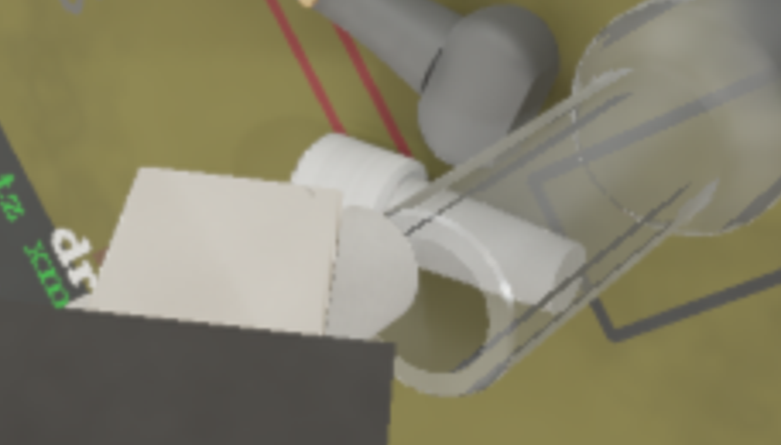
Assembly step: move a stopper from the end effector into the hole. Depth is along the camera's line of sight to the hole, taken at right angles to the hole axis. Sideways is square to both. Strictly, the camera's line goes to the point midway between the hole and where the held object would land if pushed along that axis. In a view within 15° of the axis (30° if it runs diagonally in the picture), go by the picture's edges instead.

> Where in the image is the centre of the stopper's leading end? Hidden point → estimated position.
(366, 264)
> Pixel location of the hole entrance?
(425, 306)
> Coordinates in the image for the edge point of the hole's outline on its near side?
(473, 274)
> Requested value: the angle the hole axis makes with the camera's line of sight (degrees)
40°
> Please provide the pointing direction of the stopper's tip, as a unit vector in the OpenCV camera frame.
[0.50, -0.27, 0.82]
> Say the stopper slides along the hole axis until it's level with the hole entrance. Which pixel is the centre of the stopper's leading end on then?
(382, 253)
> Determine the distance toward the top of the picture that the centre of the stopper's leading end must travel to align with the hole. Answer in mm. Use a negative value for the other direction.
-5.6
